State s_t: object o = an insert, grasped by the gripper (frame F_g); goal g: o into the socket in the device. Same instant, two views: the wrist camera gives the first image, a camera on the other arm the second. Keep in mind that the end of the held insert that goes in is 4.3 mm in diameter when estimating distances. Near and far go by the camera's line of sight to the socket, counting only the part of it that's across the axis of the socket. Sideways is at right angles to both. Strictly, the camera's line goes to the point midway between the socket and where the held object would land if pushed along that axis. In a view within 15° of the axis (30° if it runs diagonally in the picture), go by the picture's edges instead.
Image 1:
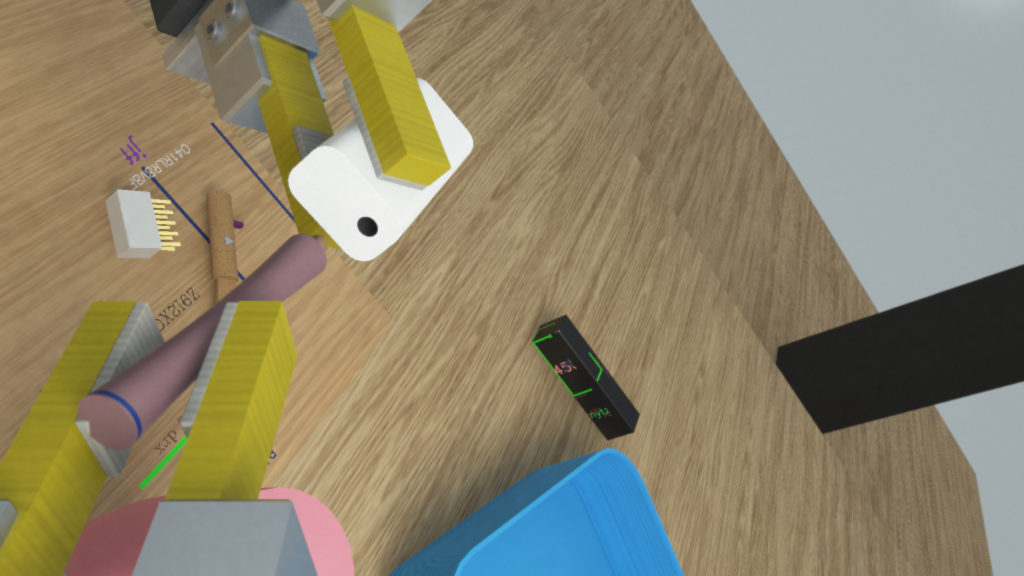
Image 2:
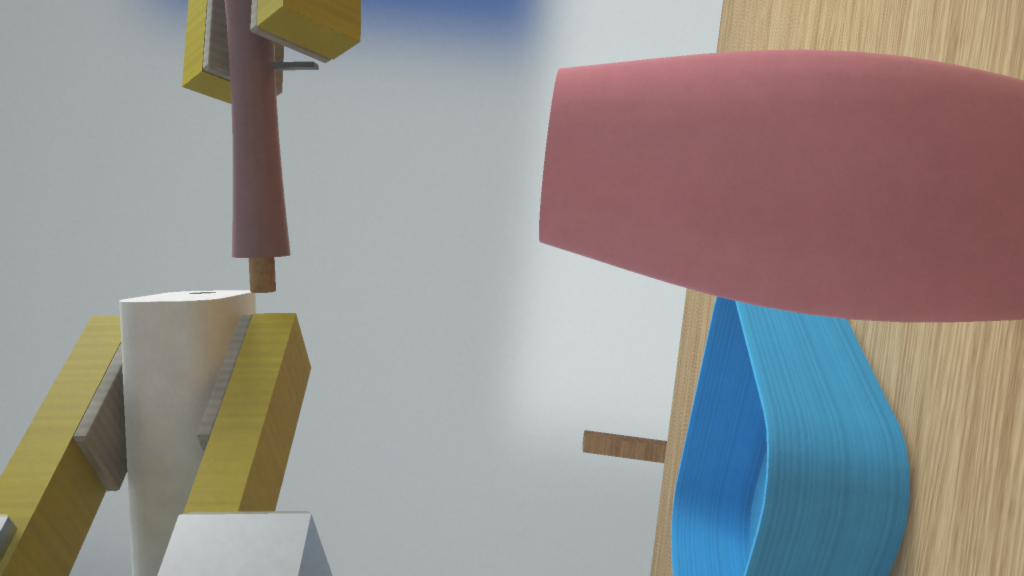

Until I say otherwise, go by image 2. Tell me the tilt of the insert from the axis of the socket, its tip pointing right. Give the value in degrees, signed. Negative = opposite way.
1

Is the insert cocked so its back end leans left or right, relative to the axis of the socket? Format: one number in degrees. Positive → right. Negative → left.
-1

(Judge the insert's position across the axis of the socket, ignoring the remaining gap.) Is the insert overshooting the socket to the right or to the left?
right

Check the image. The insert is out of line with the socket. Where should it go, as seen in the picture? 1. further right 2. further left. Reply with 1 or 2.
2

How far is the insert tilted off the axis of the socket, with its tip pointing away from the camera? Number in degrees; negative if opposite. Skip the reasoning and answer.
3

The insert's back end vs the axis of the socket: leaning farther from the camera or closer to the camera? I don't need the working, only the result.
Closer

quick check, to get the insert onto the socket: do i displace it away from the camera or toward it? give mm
away from the camera, 7.6 mm

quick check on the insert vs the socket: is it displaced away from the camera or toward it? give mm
toward the camera, 7.6 mm

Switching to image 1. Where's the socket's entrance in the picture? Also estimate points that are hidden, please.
[367, 226]

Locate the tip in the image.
[319, 243]

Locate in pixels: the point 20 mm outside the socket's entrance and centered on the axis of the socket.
[326, 270]

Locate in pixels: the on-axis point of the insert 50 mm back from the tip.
[174, 365]

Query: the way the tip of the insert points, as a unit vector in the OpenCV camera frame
[0.27, -0.45, 0.85]

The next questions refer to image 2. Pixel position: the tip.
[263, 291]

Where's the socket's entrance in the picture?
[202, 292]

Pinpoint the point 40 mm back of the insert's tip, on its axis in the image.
[252, 57]

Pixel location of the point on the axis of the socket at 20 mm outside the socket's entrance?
[198, 180]

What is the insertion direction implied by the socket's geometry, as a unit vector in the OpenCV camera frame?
[0.02, 1.00, 0.06]

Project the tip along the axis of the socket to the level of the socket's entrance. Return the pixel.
[263, 293]

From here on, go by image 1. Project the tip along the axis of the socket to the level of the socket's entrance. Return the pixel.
[320, 243]
